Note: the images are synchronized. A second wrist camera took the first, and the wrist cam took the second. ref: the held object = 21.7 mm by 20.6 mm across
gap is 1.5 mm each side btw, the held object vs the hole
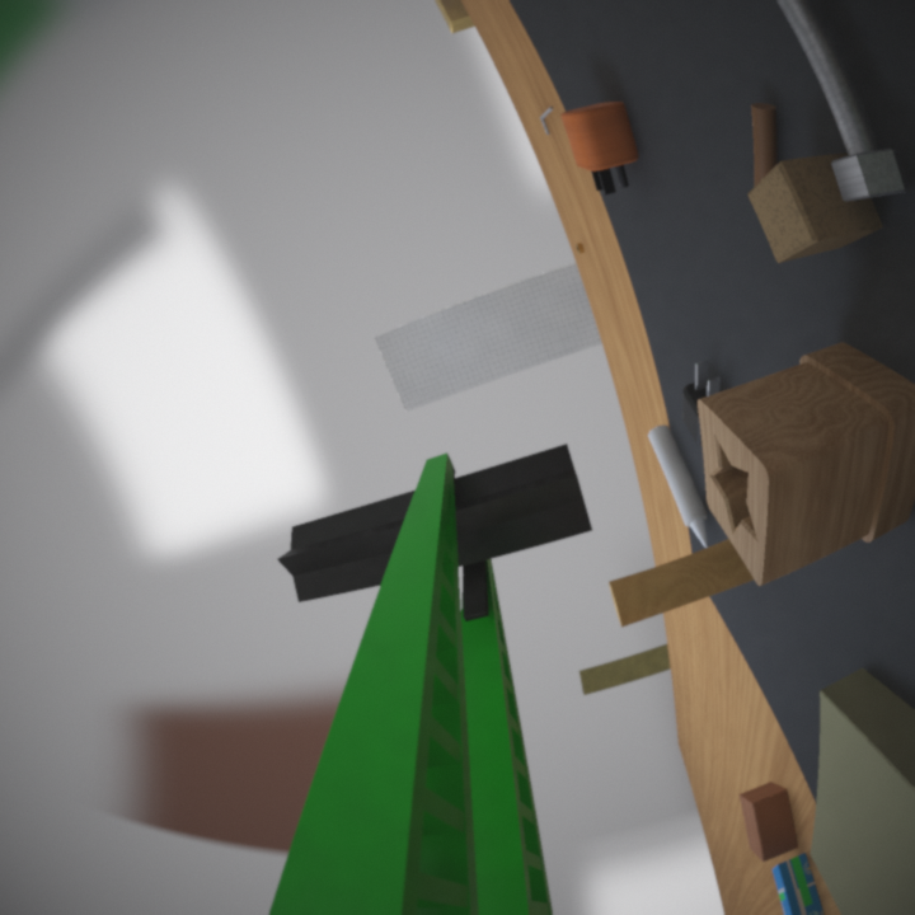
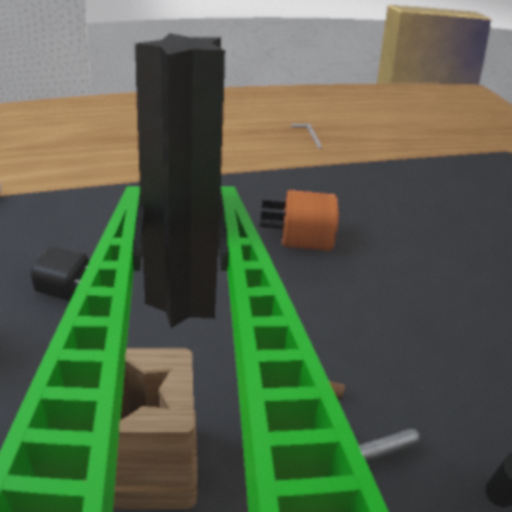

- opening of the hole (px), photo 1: x=732, y=491
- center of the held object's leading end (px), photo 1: x=580, y=489
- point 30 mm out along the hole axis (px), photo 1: x=627, y=529
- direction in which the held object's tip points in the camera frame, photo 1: [0.93, -0.29, -0.22]
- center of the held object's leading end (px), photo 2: x=183, y=304
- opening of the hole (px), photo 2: x=136, y=387
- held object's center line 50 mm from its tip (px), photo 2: x=183, y=150
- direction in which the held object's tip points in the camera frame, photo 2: [0.00, 0.86, 0.51]
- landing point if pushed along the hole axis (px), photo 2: x=182, y=385
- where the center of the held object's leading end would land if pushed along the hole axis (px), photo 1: x=728, y=438
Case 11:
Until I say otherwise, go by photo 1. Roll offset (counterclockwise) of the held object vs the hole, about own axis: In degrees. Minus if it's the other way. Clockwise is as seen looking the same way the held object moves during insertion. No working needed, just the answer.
0
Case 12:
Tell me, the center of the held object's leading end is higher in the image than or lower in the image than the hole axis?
higher
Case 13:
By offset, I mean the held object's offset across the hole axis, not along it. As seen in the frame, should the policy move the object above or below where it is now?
Below
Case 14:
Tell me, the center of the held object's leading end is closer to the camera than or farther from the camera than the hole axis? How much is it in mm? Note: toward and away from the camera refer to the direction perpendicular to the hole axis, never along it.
closer, 10 mm
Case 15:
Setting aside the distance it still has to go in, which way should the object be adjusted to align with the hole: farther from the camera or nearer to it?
Farther
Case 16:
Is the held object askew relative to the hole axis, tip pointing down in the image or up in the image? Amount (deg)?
down, 1 deg
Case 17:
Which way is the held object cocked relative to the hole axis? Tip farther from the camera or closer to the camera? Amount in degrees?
closer, 2 deg
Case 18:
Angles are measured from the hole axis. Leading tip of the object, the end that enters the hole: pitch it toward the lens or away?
Away
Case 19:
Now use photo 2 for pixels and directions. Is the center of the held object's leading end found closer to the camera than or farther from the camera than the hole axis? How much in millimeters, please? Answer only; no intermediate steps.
0 mm
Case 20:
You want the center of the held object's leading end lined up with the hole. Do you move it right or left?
left
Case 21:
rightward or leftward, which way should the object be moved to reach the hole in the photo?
leftward
